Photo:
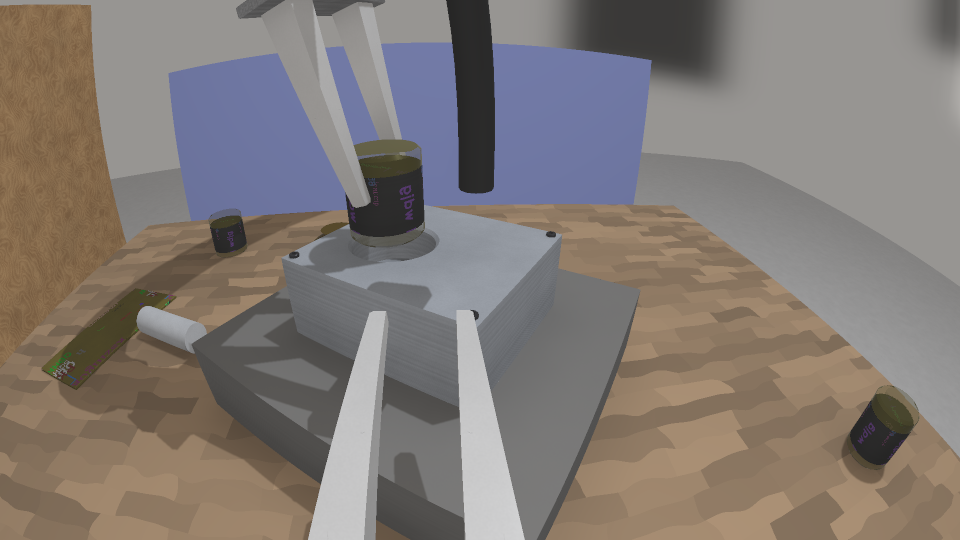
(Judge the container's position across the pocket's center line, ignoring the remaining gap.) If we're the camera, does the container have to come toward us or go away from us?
away from us
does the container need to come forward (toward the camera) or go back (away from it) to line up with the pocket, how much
back, 4.5 mm
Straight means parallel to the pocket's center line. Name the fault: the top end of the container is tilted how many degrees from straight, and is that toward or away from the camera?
2 degrees toward the camera
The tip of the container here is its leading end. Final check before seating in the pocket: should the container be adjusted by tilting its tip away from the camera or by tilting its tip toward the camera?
It should be adjusted by tilting its tip 2° toward the camera.
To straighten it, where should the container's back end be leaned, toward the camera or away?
It should be leaned away from the camera.
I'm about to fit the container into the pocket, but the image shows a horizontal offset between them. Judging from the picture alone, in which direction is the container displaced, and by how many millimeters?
Left, 2.8 mm.
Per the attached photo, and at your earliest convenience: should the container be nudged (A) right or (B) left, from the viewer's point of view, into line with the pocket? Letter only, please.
A
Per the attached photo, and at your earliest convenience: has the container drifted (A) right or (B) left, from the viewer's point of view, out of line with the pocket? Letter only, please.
B
